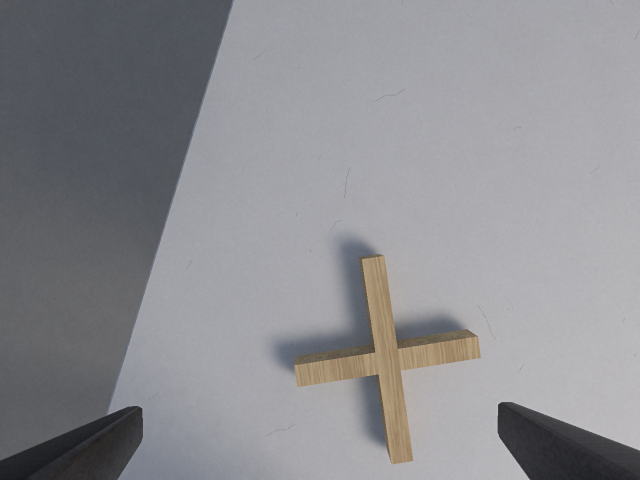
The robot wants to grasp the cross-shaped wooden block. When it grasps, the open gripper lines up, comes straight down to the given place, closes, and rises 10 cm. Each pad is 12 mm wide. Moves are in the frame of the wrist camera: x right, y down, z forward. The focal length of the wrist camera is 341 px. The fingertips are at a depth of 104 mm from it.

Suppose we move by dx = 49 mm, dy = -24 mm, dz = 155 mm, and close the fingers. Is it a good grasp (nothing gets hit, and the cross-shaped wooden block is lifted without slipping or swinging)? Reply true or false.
true

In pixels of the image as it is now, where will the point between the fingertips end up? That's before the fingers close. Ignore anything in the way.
(385, 280)

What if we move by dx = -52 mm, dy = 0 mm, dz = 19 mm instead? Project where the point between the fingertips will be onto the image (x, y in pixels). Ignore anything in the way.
(178, 392)

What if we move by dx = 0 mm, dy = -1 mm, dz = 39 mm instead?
(321, 368)

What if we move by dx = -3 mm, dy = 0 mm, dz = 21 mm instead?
(313, 389)
